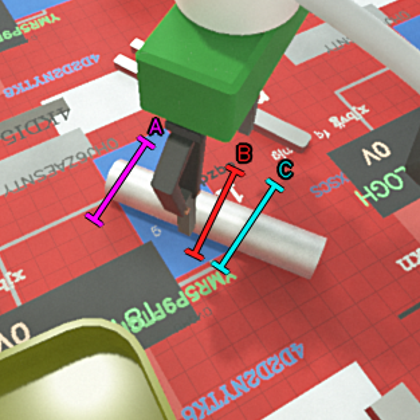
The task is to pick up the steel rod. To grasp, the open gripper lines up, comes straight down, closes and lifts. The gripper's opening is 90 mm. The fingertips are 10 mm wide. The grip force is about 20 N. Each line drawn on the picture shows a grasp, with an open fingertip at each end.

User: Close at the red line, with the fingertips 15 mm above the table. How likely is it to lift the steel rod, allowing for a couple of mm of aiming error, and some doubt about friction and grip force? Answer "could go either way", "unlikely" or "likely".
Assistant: likely
